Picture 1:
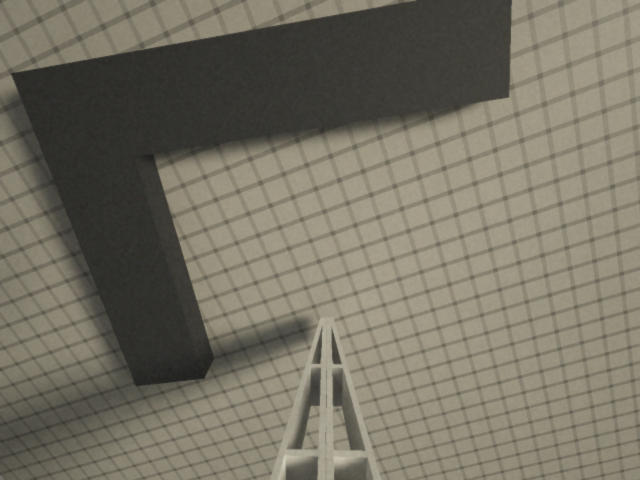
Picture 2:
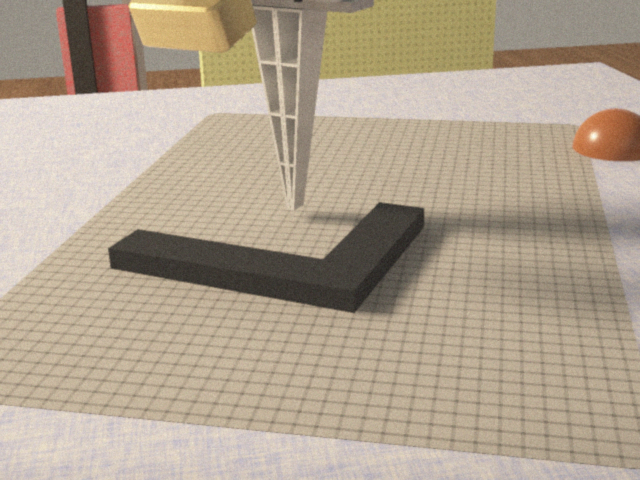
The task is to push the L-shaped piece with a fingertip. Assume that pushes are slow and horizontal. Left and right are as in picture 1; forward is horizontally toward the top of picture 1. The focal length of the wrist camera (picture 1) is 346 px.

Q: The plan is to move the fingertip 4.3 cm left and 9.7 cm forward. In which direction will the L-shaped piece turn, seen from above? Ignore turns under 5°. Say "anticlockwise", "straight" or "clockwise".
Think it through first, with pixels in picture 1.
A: The push goes from (326, 329) to (183, 44).
In picture 1, it goes mostly up.
The center of mass is at (212, 167).
The push's line passes right of the center of mass.
Pushing up, right of the center of mass, turns it counterclockwise.
Answer: anticlockwise

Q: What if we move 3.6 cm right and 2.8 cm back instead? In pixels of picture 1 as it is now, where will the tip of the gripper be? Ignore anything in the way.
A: (415, 390)

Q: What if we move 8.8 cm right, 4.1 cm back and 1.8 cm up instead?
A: (566, 456)
